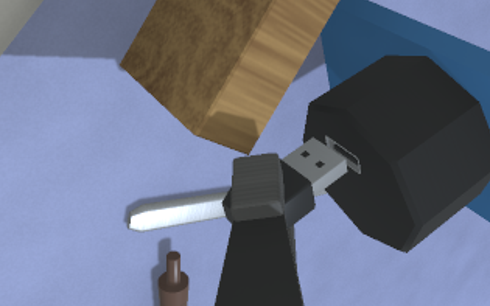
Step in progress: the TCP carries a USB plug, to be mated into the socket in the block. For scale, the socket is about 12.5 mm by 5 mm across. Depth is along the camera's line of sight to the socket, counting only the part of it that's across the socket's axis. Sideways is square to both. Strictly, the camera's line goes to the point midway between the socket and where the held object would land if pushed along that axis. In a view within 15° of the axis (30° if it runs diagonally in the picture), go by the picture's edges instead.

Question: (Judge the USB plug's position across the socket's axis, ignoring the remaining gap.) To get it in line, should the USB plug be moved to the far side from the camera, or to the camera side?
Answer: To the far side from the camera, 8.2 mm.
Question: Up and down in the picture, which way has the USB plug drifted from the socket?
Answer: Up
